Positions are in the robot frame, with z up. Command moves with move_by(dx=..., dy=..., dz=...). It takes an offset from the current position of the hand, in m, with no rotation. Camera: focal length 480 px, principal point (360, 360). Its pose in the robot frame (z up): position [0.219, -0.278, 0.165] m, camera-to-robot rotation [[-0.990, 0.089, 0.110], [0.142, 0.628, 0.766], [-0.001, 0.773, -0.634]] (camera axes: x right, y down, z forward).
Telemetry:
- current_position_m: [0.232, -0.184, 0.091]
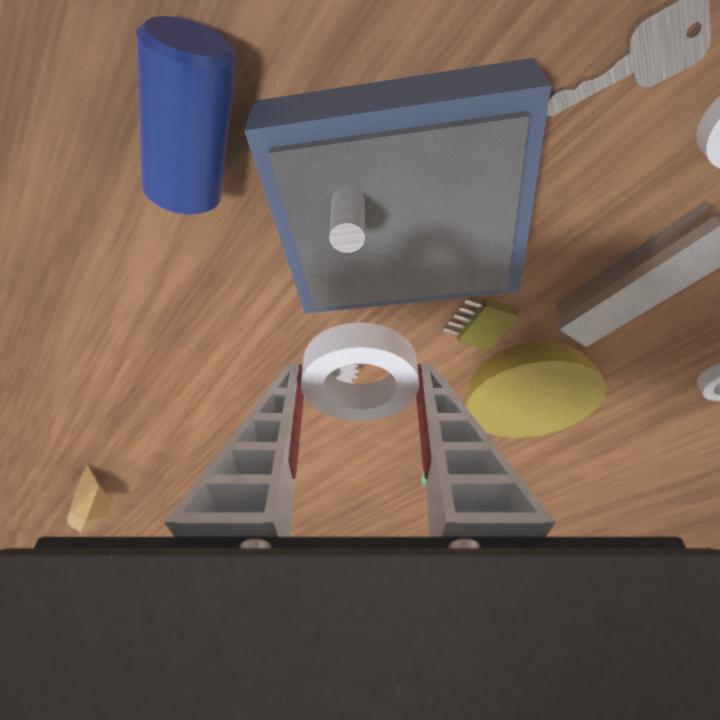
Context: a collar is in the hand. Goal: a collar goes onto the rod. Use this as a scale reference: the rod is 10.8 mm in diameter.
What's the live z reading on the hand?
0.091 m

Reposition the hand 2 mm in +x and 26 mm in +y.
move_by(dx=0.002, dy=0.026, dz=0.000)

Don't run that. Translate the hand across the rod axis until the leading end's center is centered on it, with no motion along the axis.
move_by(dx=0.003, dy=-0.005, dz=0.000)
